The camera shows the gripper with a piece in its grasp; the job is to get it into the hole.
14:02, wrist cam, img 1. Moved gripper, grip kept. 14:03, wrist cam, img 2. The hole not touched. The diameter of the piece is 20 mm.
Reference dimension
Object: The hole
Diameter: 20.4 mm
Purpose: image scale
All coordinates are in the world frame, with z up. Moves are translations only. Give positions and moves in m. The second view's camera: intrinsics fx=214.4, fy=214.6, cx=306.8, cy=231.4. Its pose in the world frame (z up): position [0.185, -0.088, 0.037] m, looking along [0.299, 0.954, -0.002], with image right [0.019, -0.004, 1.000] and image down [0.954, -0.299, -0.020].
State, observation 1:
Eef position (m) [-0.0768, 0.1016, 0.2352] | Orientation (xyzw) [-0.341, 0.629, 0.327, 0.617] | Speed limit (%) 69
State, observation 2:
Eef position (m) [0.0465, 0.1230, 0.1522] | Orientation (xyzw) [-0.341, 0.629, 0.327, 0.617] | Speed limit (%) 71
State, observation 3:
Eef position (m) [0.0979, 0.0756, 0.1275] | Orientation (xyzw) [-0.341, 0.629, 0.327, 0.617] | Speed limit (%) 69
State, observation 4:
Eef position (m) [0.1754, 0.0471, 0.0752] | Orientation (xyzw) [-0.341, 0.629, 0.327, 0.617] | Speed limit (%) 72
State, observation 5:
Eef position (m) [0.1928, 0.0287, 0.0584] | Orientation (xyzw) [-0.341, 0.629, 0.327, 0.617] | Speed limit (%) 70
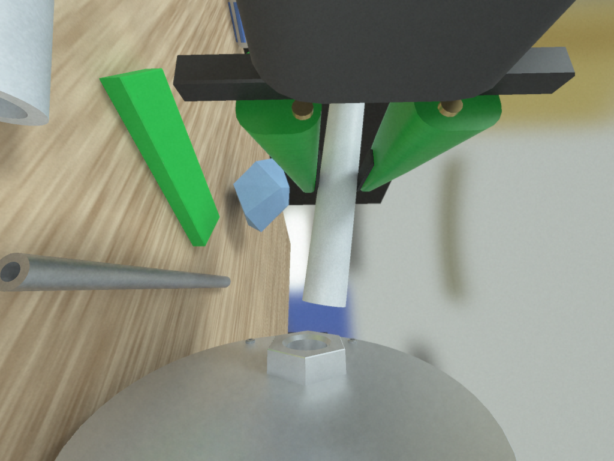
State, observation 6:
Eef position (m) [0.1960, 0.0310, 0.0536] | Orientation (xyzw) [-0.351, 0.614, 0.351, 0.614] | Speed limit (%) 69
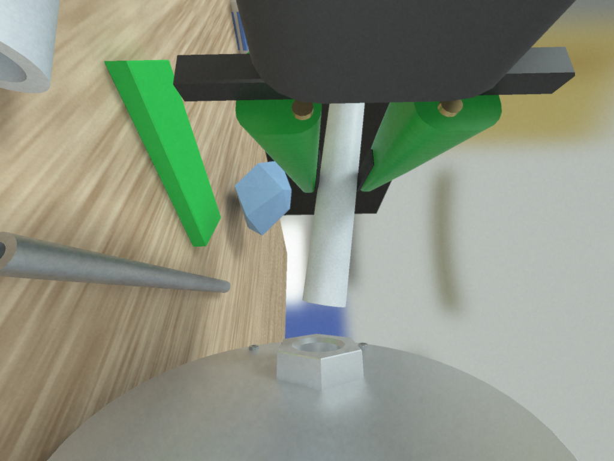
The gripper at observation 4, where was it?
[0.1754, 0.0471, 0.0752]
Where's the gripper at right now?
[0.1960, 0.0310, 0.0536]
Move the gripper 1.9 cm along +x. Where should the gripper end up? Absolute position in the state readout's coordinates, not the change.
[0.2150, 0.0310, 0.0536]
